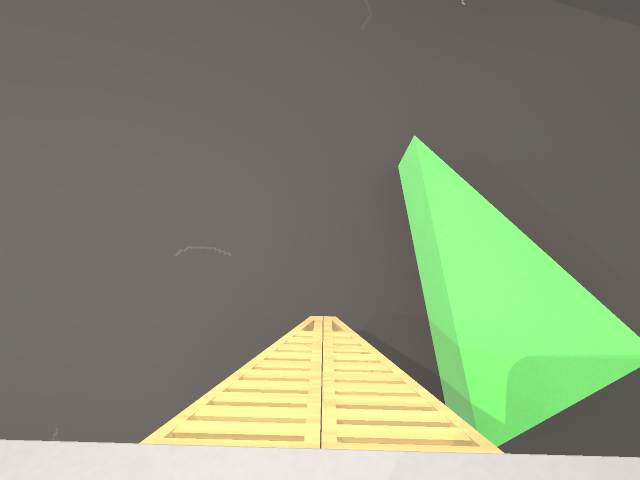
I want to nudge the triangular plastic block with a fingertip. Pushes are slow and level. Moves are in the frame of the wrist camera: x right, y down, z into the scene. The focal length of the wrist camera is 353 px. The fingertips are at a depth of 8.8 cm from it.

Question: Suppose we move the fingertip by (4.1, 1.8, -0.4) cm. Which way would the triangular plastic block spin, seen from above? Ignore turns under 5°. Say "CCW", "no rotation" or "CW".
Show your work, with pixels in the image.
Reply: The push goes from (322, 333) to (495, 412).
In the image, it goes mostly right.
The center of mass is at (494, 305).
The push's line passes below the center of mass.
Pushing right, below the center of mass, turns it counterclockwise.
Answer: CCW
